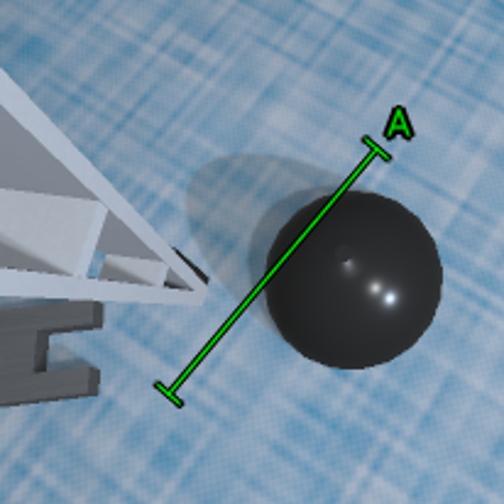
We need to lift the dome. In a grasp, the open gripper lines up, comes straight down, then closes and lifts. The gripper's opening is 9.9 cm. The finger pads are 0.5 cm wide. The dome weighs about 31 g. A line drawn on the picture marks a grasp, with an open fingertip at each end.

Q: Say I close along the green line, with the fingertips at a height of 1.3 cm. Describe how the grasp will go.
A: A finger catches its edge, and pushes it aside.
